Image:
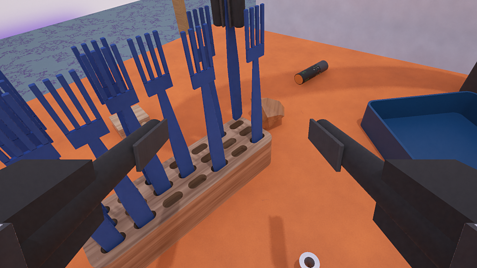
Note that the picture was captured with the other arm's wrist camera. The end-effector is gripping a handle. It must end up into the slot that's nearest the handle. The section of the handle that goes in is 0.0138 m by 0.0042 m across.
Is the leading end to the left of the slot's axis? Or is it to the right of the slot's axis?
right
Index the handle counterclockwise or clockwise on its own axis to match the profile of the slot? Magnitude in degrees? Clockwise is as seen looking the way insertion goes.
Unclear from this view: probably between 10 deg clockwise and 20 deg counterclockwise. I'd look again from closer, or from another side.
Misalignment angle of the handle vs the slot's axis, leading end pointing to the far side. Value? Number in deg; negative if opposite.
0
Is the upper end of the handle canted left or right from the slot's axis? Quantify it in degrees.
0 deg
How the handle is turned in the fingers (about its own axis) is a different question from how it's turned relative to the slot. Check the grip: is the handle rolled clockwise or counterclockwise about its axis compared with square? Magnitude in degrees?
Unclear from this view: somewhere between 28 deg clockwise and 2 deg counterclockwise. I'd look again from closer, or from another side.
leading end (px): [237, 118]
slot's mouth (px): [236, 124]
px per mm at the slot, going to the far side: 0.6
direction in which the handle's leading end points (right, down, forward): [0.06, 0.74, 0.67]
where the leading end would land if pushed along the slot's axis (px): [238, 124]
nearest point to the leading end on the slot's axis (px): [235, 118]
